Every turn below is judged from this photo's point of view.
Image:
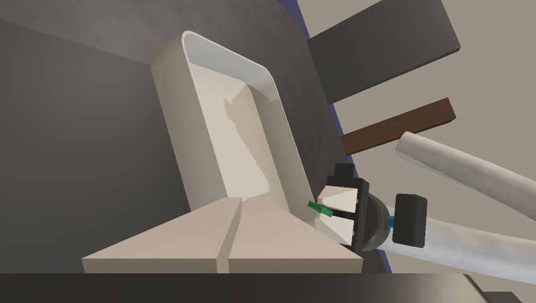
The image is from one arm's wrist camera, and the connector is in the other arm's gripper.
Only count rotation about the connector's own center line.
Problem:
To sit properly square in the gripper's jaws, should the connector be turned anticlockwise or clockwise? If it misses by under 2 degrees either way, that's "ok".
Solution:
anticlockwise

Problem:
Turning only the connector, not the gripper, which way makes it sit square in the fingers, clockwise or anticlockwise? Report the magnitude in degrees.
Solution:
anticlockwise, 15.3 degrees
